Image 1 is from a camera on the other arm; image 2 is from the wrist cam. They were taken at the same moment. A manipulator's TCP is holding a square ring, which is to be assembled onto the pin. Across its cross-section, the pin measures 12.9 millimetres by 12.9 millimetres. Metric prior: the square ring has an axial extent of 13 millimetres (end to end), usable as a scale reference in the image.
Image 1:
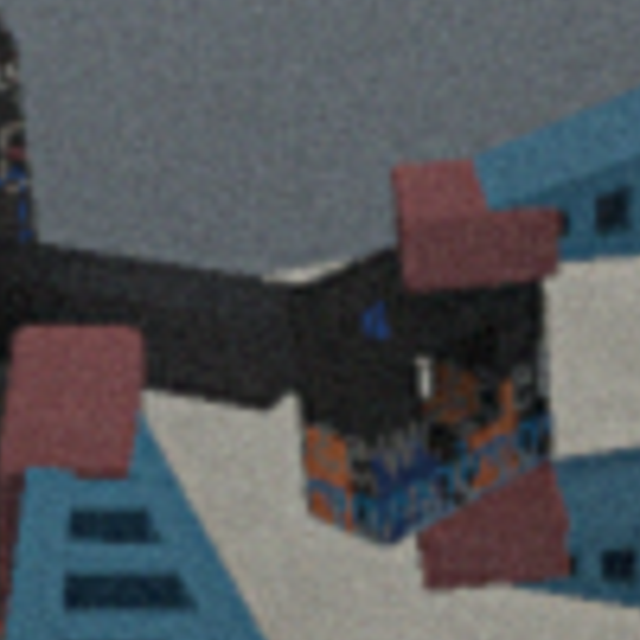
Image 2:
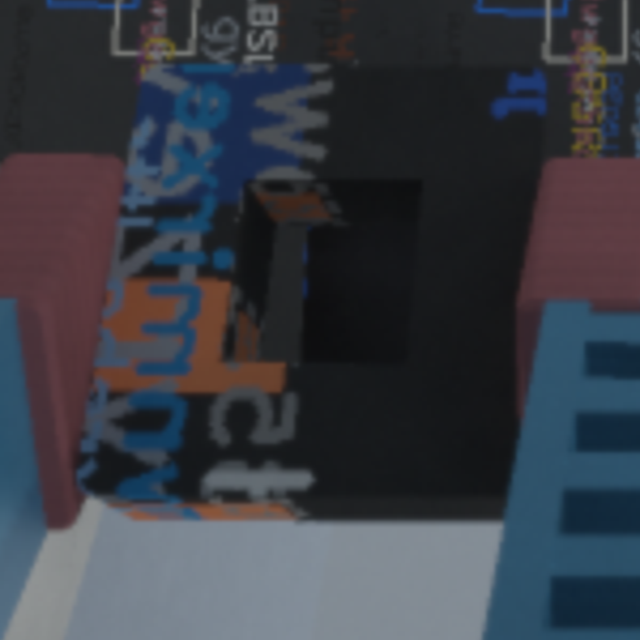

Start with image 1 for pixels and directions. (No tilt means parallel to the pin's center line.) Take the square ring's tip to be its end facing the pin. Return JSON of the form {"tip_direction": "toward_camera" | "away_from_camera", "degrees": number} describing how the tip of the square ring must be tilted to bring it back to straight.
{"tip_direction": "toward_camera", "degrees": 16.7}

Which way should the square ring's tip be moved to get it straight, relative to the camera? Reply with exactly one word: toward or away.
toward

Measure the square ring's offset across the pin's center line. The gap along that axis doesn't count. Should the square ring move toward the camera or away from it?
away

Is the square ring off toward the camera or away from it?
toward

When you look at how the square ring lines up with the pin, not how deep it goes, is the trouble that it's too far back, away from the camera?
No

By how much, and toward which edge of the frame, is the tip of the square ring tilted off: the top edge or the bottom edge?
7.4° toward the top edge

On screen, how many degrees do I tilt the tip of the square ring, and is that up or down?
7.4°, down

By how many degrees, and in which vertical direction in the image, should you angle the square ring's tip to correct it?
7.4° down
